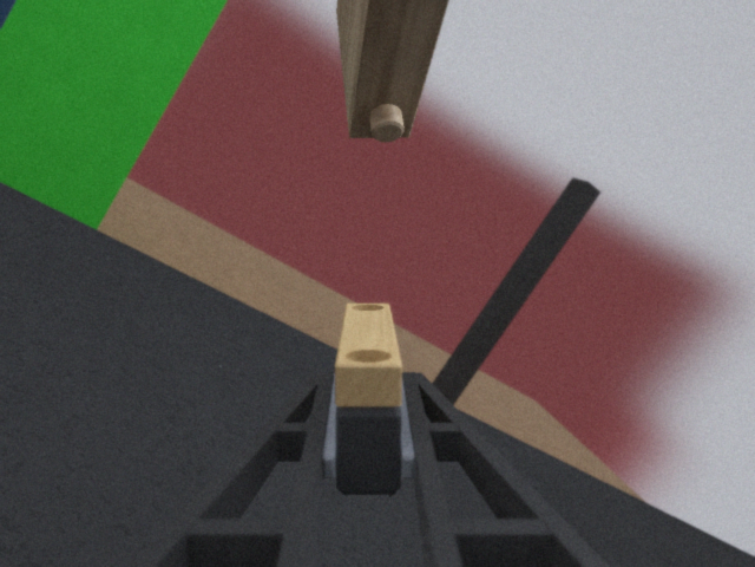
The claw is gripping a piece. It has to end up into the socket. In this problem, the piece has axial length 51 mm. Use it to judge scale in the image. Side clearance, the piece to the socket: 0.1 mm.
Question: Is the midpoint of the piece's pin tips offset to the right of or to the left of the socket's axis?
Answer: right

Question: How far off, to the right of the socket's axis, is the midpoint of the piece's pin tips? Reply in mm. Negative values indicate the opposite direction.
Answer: 7.2

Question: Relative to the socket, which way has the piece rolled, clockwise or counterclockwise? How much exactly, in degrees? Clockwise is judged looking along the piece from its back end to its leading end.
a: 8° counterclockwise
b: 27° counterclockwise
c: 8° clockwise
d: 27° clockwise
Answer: a

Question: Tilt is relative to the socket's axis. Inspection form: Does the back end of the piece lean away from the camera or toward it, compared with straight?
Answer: The back end leans 32° away from the camera.

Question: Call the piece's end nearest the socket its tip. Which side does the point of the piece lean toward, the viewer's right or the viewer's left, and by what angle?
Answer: The viewer's right, 7°

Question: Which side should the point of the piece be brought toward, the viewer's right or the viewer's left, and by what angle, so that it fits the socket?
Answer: The viewer's left, 7°

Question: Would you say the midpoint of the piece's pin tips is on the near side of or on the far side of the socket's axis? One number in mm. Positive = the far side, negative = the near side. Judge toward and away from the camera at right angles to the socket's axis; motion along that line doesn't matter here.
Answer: 5.4
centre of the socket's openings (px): (368, 327)
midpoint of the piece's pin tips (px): (403, 67)
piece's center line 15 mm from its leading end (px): (395, 13)
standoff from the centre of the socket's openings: 53.7 mm
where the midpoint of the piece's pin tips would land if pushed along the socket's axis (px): (401, 322)
